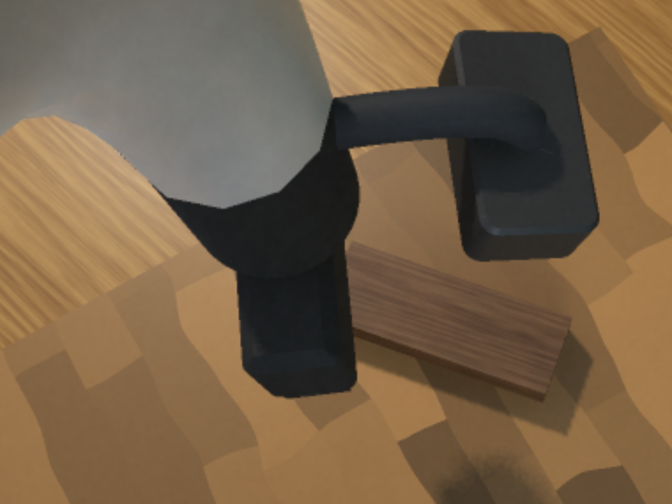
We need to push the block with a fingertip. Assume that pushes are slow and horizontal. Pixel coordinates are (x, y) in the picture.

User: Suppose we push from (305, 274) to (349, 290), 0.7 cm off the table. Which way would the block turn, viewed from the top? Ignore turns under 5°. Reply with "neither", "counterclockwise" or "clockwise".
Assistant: neither
